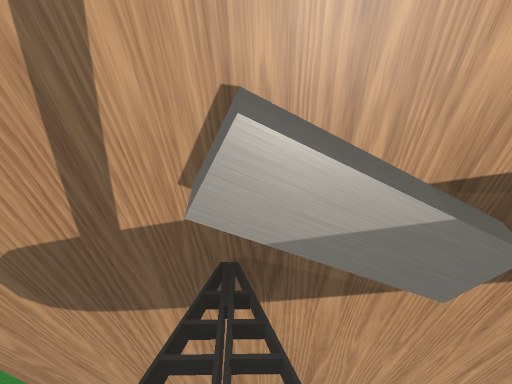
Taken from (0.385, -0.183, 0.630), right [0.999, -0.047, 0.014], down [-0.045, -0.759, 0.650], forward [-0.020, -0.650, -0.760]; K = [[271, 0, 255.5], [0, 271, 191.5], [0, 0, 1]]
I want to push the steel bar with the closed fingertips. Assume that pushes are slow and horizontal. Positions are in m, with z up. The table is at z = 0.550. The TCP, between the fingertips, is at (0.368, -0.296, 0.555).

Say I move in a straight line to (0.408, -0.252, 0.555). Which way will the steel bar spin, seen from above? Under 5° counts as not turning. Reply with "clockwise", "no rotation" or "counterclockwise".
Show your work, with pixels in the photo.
The push goes from (229, 269) to (323, 198).
In the photo, it goes mostly right.
The center of mass is at (366, 220). Projected to the push's height, it's at (362, 212).
The push's line passes above the center of mass.
Pushing right, above the center of mass, turns it clockwise.
Answer: clockwise
